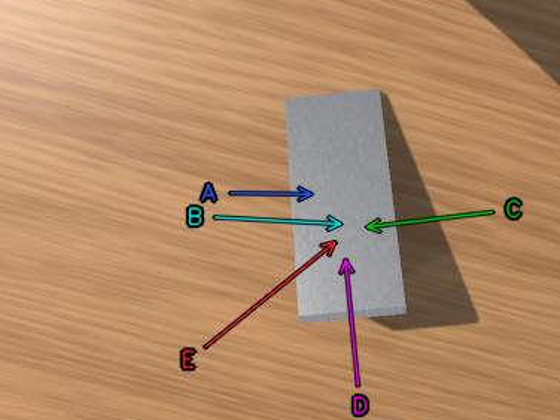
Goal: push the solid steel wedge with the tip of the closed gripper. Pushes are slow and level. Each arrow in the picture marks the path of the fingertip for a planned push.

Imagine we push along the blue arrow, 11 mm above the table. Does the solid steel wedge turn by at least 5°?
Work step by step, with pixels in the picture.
The push goes from [230, 193] to [311, 194].
In the picture, it goes mostly right.
The center of mass is at [344, 224].
The push's line passes above the center of mass.
Pushing right, above the center of mass, turns it clockwise.
Answer: Yes.
